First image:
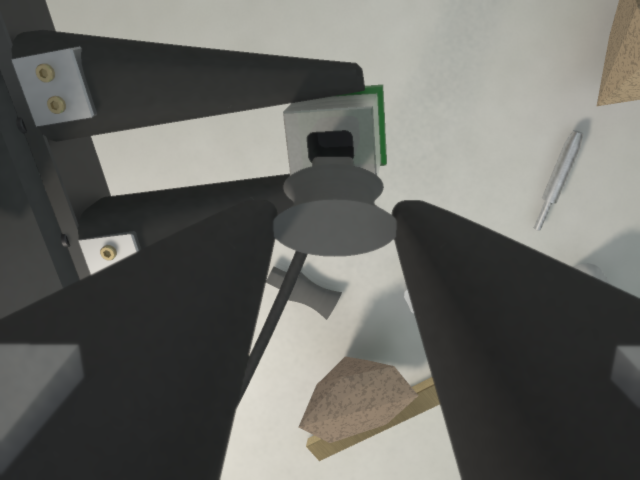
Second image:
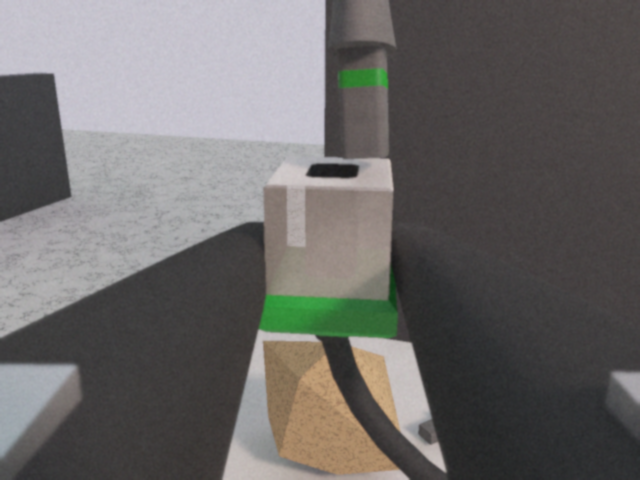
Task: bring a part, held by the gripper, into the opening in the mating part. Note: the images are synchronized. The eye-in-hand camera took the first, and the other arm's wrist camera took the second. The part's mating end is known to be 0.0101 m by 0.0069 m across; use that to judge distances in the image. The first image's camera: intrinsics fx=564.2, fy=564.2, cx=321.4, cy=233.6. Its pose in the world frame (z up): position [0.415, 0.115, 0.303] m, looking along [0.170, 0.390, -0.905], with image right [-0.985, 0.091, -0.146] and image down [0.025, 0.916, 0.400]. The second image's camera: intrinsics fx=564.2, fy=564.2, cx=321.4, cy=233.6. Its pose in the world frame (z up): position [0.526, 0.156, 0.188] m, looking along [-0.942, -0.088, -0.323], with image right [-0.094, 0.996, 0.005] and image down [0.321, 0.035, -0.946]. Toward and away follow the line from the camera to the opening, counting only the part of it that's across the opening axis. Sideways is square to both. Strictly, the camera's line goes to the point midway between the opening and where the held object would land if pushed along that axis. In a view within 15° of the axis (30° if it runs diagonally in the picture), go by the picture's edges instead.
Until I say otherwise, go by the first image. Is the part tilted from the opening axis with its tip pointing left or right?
left

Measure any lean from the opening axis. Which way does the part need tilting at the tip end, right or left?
Right

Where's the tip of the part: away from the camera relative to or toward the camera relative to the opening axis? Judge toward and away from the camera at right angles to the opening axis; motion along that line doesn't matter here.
away

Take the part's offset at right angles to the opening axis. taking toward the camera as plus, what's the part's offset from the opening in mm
-4 mm

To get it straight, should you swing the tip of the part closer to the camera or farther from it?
closer

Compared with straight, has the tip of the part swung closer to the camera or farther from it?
farther

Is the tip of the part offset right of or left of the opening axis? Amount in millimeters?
right, 3 mm

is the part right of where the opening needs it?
yes

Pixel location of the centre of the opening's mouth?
(330, 147)

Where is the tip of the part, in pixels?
(332, 170)

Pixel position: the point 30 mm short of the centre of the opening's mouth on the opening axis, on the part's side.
(310, 186)

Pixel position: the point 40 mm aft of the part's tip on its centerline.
(334, 220)

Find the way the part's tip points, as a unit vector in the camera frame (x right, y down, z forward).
[0.01, -0.33, 0.94]

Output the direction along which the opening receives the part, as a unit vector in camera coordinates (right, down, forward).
[0.15, -0.40, 0.91]

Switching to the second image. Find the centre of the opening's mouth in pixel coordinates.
(333, 170)

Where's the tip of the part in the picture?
(366, 157)

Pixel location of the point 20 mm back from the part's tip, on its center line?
(361, 26)

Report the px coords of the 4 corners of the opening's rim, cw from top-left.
(311, 162), (359, 163), (357, 179), (303, 177)

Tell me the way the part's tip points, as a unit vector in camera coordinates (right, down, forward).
[0.05, 0.98, 0.18]

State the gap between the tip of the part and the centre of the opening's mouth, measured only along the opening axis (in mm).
2 mm

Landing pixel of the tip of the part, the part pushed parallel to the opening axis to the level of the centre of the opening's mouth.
(365, 170)

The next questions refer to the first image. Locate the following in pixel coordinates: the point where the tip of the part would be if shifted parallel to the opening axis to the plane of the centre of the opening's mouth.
(334, 167)
